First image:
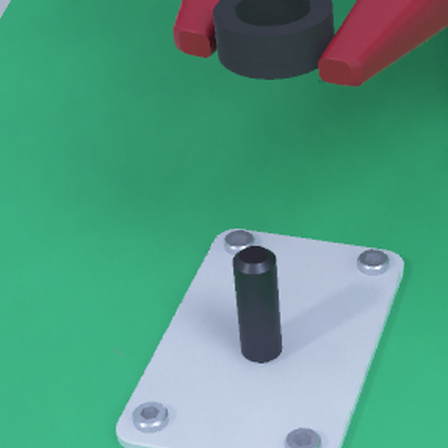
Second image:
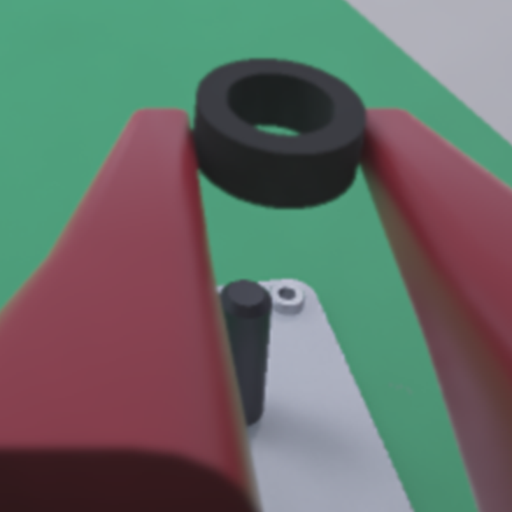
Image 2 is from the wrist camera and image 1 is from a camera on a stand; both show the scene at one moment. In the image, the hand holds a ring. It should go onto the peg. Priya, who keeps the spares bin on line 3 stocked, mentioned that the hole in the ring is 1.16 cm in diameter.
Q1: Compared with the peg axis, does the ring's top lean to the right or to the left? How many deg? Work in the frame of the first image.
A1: 1° left
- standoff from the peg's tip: 30.4 mm
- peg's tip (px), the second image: (246, 292)

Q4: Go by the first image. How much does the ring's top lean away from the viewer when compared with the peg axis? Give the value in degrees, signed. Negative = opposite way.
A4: 3

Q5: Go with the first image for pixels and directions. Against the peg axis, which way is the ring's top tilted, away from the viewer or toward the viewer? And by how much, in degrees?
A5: 3° away

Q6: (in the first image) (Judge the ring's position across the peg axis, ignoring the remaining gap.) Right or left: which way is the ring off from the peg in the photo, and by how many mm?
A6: Right, 5.8 mm
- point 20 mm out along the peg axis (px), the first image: (245, 151)
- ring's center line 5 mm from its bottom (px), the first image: (274, 21)
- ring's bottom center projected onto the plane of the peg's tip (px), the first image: (286, 212)
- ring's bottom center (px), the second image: (272, 157)
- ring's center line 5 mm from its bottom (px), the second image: (278, 119)

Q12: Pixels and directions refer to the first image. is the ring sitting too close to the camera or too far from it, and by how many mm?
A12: too far from the camera, 11.1 mm

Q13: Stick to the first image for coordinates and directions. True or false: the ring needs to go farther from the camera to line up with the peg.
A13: False
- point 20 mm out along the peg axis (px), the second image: (254, 167)
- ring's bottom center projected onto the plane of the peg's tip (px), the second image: (257, 365)
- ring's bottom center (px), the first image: (276, 51)
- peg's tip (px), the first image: (254, 254)
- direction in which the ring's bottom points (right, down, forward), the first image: [0.05, 0.76, 0.65]
